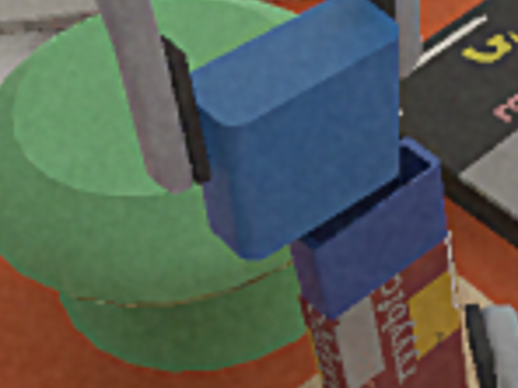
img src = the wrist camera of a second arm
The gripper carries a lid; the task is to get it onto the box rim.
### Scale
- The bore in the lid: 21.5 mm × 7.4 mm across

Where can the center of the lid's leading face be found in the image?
[306, 195]

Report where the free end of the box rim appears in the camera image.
[362, 191]

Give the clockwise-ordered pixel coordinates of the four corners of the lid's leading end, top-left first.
[199, 220], [356, 127], [407, 171], [250, 269]

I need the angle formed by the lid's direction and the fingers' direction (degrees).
6

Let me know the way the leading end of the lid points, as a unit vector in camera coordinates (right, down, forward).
[-0.07, 0.57, 0.82]

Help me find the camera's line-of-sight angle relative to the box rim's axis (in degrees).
44

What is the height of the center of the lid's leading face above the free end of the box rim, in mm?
3.8

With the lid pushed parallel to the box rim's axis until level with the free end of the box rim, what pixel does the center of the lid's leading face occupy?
[311, 216]

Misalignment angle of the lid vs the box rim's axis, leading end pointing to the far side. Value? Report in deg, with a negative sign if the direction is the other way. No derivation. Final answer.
2

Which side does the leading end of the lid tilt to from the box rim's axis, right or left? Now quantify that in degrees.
6° left

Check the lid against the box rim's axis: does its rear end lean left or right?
right

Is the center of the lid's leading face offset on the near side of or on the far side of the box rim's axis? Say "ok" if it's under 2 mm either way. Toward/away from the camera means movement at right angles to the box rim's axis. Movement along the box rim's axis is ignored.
near side

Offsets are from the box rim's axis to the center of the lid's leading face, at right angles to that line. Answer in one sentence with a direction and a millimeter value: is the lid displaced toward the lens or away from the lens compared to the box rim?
It is displaced 2.4 mm toward the lens.

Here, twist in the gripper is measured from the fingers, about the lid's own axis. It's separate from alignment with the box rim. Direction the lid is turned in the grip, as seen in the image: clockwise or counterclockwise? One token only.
counterclockwise

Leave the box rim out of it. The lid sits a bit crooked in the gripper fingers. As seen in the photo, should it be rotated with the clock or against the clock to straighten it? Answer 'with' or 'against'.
with

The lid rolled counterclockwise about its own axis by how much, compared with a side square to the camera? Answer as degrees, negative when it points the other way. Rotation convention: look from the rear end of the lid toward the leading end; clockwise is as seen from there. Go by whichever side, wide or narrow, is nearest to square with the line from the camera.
35
